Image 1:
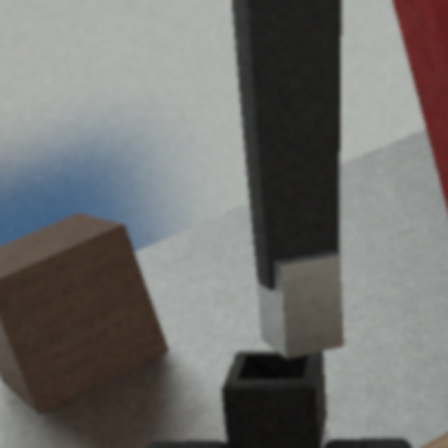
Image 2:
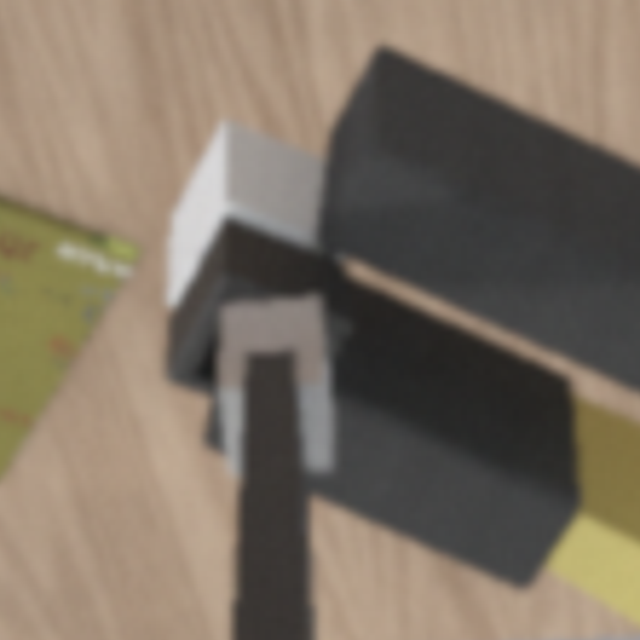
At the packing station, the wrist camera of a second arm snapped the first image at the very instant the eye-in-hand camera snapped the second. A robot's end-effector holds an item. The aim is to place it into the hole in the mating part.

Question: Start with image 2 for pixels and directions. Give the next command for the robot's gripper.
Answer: Turn the item 31 degrees clockwise, as seen from its back end. Move the item 1.3 mm left and 3.0 mm away from the camera. Then push it straight in.

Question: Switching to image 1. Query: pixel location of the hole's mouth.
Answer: [273, 366]

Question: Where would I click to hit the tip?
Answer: [301, 343]

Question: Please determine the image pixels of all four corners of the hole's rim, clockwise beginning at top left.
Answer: [245, 354], [309, 353], [303, 379], [236, 380]

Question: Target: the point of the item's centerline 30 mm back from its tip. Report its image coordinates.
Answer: [289, 63]

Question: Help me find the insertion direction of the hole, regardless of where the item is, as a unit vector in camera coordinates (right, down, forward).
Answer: [0.02, 0.93, 0.36]

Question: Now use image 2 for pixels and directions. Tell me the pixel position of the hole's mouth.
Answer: [258, 355]

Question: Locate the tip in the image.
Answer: [276, 340]

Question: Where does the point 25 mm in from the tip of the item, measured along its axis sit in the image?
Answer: [277, 582]

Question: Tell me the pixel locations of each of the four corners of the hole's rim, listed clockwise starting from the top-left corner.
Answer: [233, 299], [325, 335], [282, 411], [191, 376]

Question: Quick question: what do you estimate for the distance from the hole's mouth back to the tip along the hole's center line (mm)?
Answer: 2.5 mm

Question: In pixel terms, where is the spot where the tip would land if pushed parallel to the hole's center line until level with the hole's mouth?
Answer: [275, 319]

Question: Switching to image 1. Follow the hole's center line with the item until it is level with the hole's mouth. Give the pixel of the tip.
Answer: [303, 365]

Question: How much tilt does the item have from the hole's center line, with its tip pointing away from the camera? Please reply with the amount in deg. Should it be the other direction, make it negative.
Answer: -1
